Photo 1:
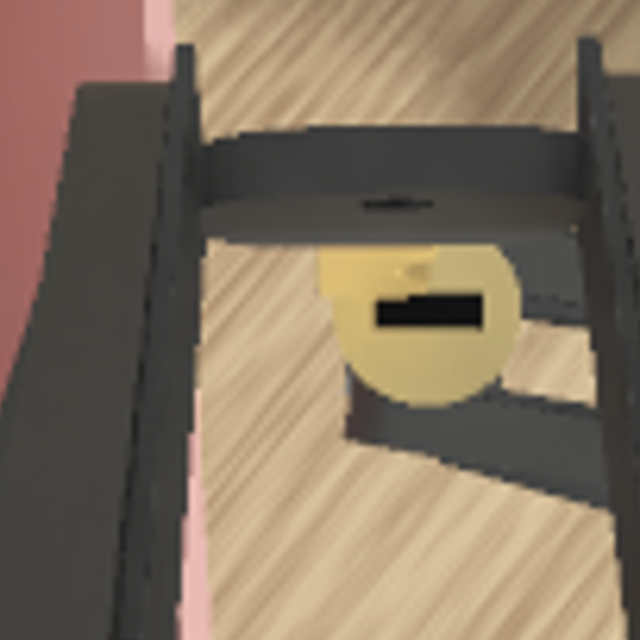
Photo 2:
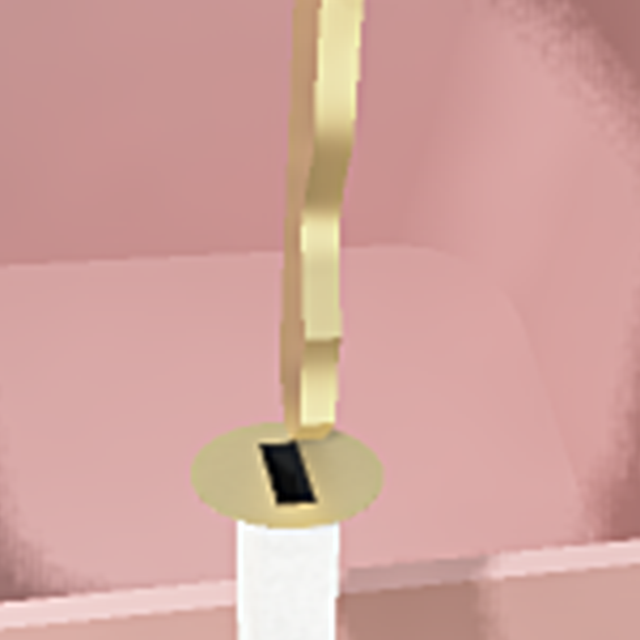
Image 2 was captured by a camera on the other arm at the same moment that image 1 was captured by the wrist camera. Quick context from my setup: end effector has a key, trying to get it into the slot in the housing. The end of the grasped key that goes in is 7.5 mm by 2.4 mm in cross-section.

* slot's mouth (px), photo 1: (427, 311)
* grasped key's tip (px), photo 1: (370, 282)
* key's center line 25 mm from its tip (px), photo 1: (381, 234)
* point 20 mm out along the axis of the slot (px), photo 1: (431, 282)
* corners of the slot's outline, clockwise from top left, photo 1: (372, 291), (482, 292), (482, 331), (372, 330)
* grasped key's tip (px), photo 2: (304, 430)
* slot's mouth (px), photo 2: (287, 473)
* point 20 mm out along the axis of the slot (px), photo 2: (293, 193)
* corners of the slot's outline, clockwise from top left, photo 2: (258, 445), (297, 442), (317, 503), (276, 507)
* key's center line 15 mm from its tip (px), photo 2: (315, 232)
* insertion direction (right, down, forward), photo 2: [-0.02, 0.74, 0.67]
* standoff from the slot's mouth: 0.8 mm
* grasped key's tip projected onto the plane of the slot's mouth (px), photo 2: (304, 440)
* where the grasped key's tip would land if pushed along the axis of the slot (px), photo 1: (370, 283)

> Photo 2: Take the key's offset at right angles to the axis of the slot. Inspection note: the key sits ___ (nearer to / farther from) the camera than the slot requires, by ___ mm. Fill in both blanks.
Farther from, 4.4 mm

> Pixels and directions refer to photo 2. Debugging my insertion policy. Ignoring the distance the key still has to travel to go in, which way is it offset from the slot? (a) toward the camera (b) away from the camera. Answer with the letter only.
b

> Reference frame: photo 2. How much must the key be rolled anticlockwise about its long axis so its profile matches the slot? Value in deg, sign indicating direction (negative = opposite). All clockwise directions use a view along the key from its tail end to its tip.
-1.8

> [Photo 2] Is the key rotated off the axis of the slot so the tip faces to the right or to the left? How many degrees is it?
1.3° left

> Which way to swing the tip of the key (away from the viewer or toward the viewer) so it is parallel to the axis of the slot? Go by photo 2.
toward

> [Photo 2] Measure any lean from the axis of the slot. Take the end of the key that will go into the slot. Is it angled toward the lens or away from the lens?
Away from the lens
